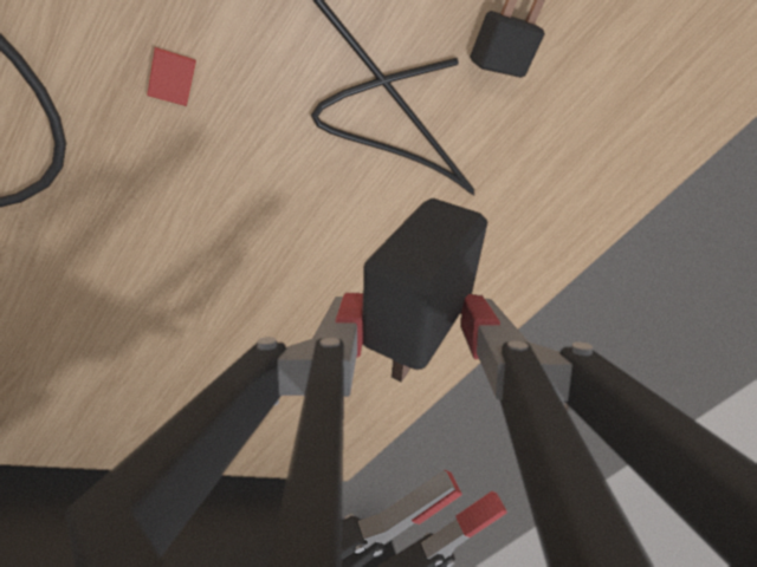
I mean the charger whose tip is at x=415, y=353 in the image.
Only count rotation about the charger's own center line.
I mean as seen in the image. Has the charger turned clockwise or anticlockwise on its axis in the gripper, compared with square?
Clockwise
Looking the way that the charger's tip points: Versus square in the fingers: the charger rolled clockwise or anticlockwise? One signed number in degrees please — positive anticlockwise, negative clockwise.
-28
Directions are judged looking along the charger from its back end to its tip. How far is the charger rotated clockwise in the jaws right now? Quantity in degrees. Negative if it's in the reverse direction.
28
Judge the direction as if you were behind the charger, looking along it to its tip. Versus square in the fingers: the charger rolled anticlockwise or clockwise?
Clockwise
